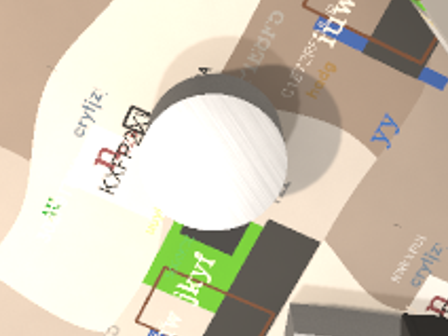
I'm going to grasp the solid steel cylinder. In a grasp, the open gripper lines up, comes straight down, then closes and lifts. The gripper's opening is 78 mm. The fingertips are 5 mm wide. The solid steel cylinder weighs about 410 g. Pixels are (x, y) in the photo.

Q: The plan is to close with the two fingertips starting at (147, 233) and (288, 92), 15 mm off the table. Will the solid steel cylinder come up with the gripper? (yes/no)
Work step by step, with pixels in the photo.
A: Way in: clear.
The fingers overlap it by 9 mm from their tips.
Width at the pads: 52 mm
Once gripped, the pads press on it head-on.
Weight: about 410 g
Center of mass: (213, 150), 4 mm horizontally from the middle of where it's gripped
The pads can hold that.
Answer: yes
